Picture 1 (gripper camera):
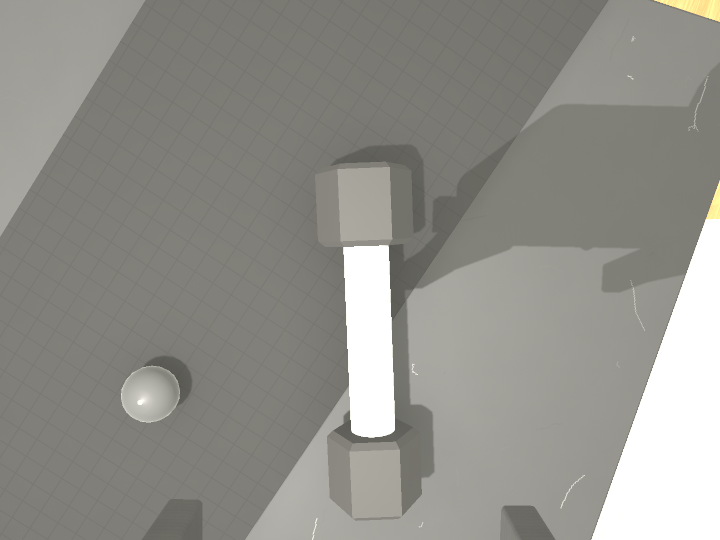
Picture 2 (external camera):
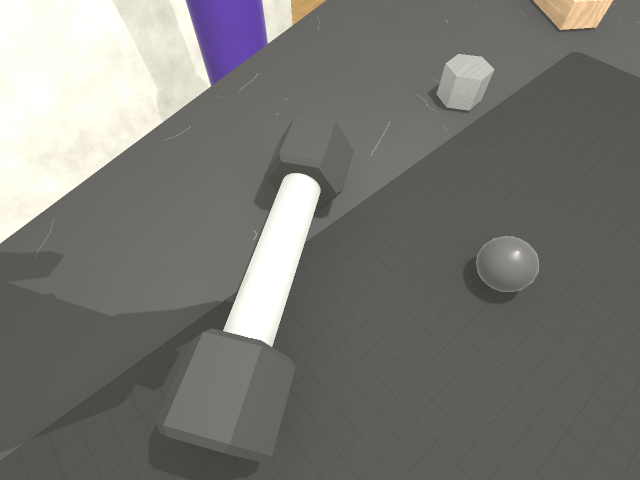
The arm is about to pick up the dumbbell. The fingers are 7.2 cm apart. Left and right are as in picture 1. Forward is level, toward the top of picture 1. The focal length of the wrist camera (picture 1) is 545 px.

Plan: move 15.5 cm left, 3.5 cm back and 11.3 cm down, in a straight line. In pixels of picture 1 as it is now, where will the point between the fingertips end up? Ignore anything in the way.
(11, 463)

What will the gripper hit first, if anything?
Nothing
